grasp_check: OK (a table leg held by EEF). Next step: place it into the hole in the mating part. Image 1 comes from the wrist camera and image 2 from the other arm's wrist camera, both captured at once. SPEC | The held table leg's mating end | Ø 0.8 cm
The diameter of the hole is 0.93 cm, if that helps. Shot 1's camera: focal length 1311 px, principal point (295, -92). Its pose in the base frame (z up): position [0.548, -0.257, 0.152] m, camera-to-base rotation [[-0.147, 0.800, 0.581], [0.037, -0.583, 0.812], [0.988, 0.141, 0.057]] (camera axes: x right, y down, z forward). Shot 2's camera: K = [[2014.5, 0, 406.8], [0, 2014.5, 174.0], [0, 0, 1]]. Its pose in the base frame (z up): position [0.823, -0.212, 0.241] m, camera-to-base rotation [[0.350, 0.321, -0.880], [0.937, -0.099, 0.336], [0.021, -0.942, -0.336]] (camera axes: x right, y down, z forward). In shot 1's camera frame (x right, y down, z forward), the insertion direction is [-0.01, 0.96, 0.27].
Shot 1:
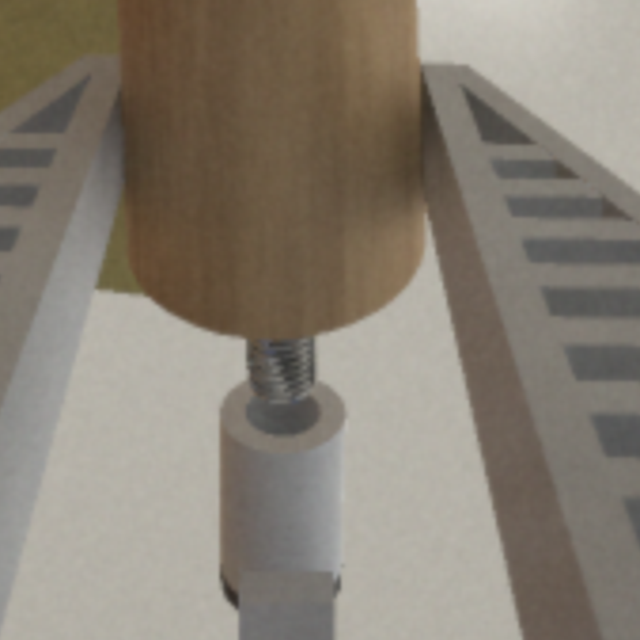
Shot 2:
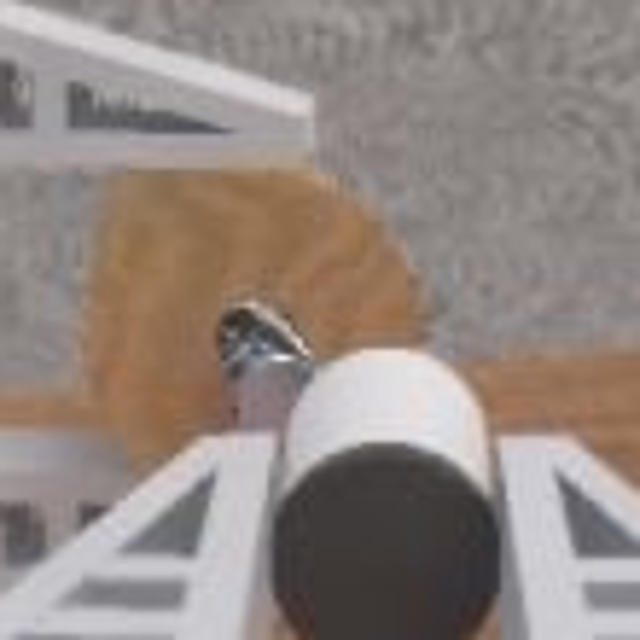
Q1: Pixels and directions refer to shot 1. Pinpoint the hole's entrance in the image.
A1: (283, 411)
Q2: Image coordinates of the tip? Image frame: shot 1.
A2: (282, 379)
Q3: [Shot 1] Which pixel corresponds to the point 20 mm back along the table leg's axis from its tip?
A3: (276, 237)
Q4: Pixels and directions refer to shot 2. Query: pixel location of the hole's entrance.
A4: (386, 442)
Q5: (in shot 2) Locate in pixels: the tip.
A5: (280, 401)
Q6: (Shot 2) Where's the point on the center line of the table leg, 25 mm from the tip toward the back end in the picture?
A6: (251, 329)
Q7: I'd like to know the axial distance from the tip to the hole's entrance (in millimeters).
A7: 11
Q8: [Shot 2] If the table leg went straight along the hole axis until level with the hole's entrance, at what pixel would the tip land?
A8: (272, 444)
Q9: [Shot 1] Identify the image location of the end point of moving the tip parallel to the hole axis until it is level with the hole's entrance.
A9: (281, 460)
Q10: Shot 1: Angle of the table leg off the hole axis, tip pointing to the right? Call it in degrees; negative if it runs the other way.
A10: 2
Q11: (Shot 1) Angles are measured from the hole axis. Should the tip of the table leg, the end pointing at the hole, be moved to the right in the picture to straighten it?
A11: No
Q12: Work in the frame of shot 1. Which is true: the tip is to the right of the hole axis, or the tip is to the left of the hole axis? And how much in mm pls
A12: 0 mm
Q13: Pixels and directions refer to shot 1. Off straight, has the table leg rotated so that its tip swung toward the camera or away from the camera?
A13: Away from the camera
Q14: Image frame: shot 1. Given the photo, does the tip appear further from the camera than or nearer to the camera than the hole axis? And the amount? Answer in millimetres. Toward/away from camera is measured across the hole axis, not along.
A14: 9 mm nearer
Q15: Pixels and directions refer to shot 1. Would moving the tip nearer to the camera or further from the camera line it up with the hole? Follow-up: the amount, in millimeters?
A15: 9 mm further
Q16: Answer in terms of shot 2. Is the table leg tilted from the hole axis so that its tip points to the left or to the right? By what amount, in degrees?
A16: 9° right
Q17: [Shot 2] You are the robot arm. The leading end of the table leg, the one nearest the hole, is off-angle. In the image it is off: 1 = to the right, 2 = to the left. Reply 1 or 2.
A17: 1
